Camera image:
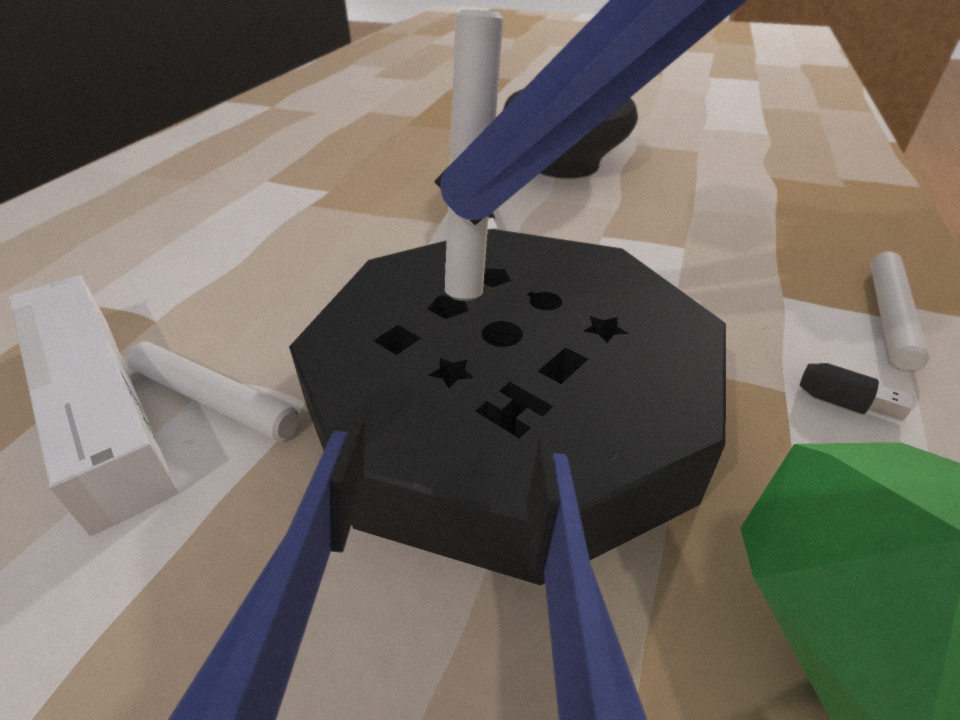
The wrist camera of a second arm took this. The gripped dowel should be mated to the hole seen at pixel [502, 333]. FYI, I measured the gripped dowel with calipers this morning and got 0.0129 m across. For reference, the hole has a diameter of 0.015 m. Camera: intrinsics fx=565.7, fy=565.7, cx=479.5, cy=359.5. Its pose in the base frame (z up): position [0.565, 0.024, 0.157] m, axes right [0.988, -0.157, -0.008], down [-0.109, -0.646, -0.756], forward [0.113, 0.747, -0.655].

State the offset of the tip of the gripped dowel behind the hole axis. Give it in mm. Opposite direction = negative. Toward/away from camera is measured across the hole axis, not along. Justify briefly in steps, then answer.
Leading end at (463, 294), hole at (502, 333)
Gap along the axis ≈ 17.3 mm
Pushed straight in, it lands at (464, 334)
Its miss has a component of 1.0 px toward the viewer
Scale that way ≈ 1.73 px/mm
Offset = 1.0 / 1.73 = 0.6 mm
Answer: -0.6
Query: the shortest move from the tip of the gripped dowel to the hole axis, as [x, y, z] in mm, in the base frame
[13.4, -1.5, 0.0]
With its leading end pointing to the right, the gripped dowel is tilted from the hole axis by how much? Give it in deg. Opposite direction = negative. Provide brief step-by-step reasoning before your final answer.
Leading end at (463, 294)
50 mm back along its center line: (472, 138)
If it were straight, that would be at (458, 146)
The difference has a component of 13.1 px to the right
At about 3.48 px/mm, that's 13.1 / 3.48 = 3.8 mm
Its upper end leans asin(3.8 / 50) = 4° that way, so its leading end points to the left
Answer: -4
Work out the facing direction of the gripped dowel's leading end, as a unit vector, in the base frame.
[-0.11, -0.18, -0.98]
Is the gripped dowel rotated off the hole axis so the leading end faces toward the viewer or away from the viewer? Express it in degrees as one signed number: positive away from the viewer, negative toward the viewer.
-11
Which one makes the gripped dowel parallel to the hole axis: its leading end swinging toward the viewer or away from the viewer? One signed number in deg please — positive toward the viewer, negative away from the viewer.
-11
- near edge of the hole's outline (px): (502, 346)
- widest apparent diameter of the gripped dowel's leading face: 30 px
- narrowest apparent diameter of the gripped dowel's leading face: 12 px
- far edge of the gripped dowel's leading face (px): (463, 288)
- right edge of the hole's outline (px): (523, 333)
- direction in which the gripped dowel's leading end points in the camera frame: [-0.07, 0.87, 0.49]
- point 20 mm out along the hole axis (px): (503, 286)
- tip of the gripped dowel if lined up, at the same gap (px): (503, 293)
